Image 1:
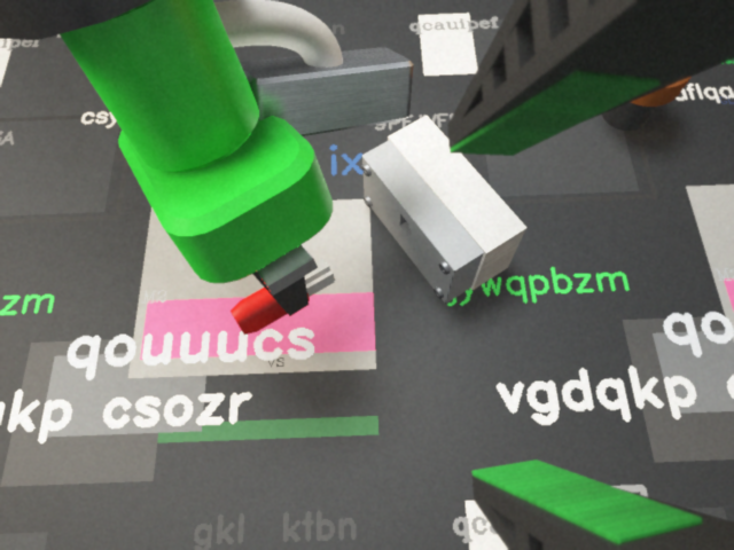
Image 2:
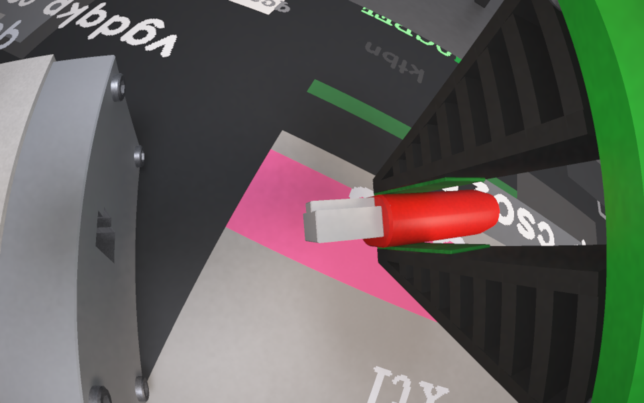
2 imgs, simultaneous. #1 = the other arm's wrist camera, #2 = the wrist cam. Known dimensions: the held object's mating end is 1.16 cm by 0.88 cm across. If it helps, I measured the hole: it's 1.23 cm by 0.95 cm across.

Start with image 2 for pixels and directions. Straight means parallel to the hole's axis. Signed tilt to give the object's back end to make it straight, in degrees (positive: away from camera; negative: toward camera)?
+2°
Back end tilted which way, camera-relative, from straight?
Toward the camera.
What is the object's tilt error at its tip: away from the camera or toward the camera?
The tip is off by 2° away from the camera.
